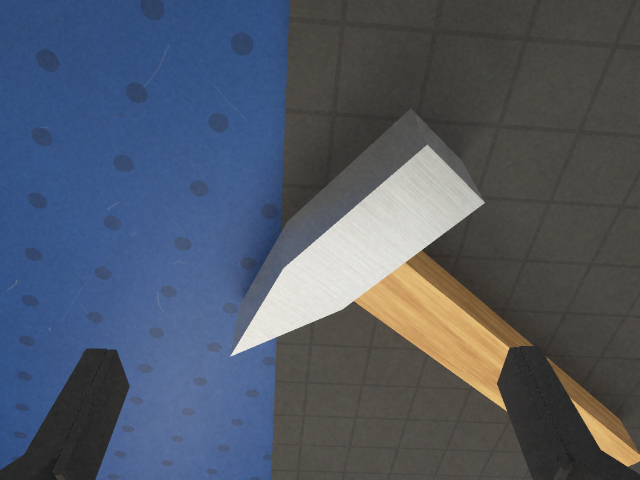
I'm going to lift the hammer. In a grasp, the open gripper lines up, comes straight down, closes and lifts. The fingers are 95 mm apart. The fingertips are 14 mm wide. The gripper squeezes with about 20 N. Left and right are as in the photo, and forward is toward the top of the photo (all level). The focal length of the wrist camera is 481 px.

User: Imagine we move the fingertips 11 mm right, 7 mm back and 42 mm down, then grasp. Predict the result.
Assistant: It's held firmly, and lifts cleanly.

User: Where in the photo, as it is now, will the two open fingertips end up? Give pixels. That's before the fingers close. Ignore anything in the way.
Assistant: (203, 278) and (491, 277)

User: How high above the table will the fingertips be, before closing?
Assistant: 22 mm
